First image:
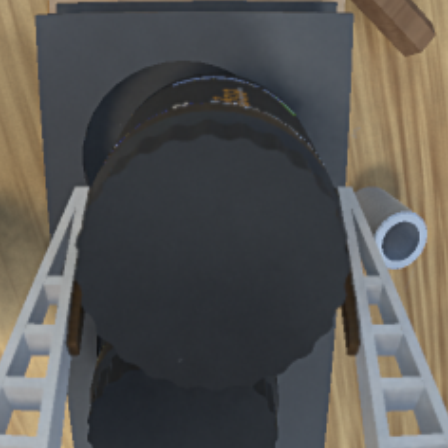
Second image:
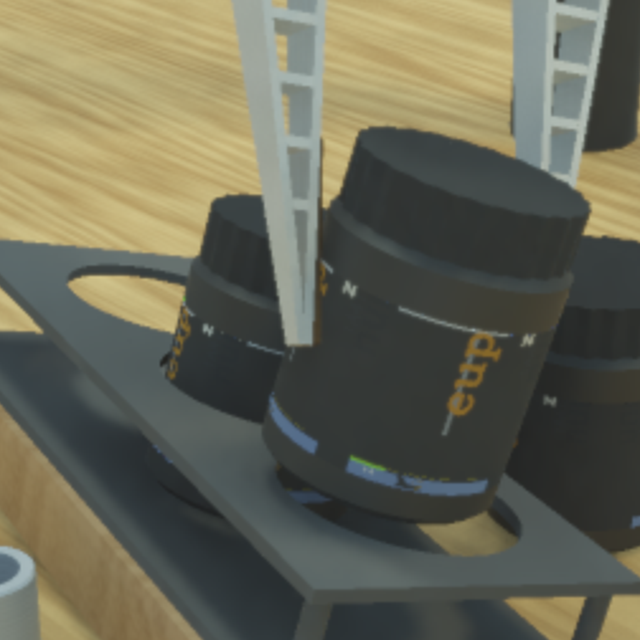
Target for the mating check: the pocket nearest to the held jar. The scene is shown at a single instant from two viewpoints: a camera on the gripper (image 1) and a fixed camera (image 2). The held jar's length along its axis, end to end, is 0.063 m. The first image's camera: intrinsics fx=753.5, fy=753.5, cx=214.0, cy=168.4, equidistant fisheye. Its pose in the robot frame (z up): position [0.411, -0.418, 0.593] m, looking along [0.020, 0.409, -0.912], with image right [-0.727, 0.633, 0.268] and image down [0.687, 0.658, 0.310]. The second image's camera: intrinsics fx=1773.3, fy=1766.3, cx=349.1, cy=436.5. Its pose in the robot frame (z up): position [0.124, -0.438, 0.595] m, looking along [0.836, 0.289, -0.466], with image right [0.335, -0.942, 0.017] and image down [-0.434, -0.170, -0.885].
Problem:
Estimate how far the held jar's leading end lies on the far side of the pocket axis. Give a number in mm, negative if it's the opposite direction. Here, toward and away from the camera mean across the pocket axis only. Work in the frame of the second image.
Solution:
-4.5
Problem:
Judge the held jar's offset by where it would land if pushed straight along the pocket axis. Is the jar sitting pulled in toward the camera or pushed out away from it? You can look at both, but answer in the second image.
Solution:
Pulled in toward the camera, 4.5 mm.
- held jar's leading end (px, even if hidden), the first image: (214, 170)
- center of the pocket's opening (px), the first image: (183, 161)
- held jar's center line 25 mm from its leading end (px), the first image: (213, 201)
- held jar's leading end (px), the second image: (375, 469)
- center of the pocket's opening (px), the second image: (399, 497)
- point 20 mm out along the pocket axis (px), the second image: (425, 406)
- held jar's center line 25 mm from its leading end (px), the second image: (413, 355)
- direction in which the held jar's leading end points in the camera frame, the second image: [-0.28, 0.88, 0.38]
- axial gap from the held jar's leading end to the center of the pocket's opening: 6.0 mm
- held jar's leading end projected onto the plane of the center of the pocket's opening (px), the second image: (367, 496)
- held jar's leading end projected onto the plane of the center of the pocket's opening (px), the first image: (214, 162)
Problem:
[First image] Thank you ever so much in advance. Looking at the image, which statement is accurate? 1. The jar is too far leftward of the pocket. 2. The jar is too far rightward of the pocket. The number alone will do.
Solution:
2
